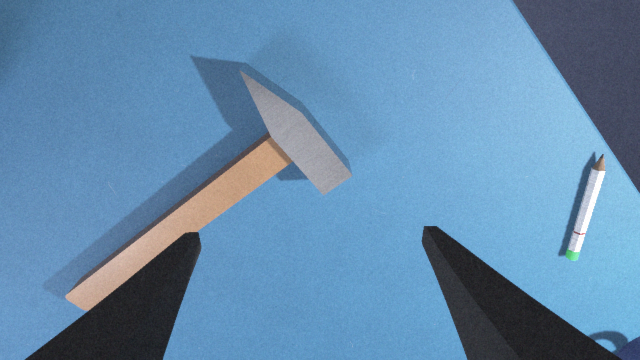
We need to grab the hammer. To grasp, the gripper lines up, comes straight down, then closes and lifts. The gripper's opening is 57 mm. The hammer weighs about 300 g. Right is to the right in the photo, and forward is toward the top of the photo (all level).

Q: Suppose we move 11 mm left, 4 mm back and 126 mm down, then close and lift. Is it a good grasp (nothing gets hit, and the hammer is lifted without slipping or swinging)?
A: Yes

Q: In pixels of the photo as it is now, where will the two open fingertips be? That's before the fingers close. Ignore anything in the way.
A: [241, 113] and [338, 112]

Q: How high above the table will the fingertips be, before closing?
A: 9 mm
